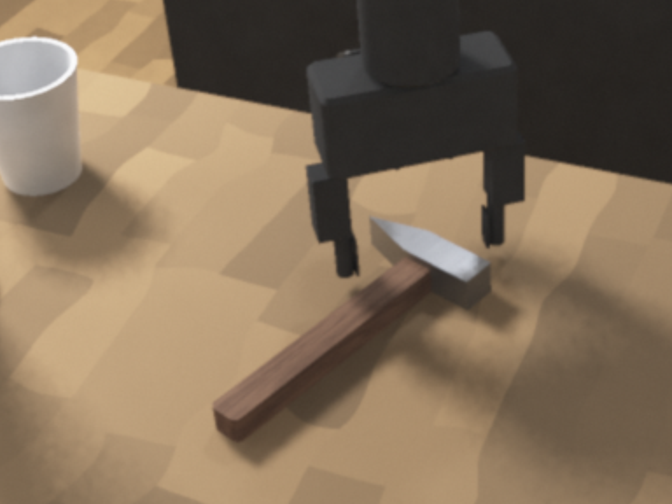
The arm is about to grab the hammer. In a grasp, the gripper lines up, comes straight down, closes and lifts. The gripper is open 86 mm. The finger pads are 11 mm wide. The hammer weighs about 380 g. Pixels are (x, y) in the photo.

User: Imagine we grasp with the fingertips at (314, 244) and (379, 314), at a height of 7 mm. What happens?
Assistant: A finger hits the hammer on the way in.
